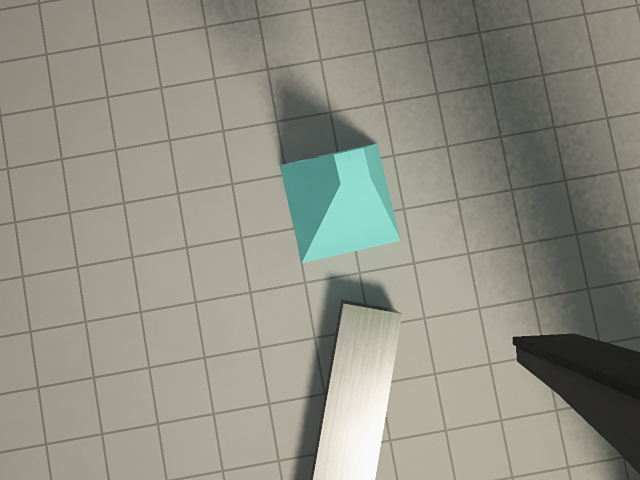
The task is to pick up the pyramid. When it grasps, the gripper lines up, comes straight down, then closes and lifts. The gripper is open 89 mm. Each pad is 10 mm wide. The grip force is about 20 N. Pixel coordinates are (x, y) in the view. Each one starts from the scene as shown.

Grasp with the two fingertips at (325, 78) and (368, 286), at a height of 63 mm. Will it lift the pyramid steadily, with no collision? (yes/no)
yes

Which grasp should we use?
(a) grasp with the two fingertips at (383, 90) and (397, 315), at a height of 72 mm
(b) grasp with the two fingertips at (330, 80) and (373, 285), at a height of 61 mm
(b)

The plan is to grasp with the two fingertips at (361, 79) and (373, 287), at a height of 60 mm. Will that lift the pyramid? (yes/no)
yes

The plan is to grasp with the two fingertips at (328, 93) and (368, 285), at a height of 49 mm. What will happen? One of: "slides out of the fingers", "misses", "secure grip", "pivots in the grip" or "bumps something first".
secure grip

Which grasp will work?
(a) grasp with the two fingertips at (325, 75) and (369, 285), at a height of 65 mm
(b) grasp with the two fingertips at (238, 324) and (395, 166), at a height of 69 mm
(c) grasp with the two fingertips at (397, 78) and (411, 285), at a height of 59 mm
(a)
